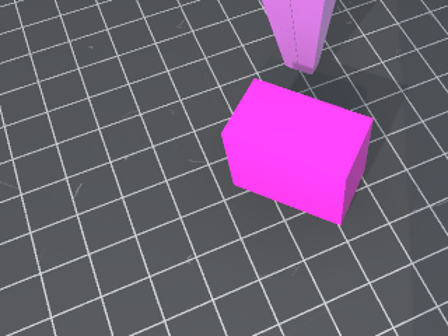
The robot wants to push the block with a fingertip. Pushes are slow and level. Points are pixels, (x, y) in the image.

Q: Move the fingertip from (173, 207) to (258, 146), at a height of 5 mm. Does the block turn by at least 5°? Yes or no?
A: Yes
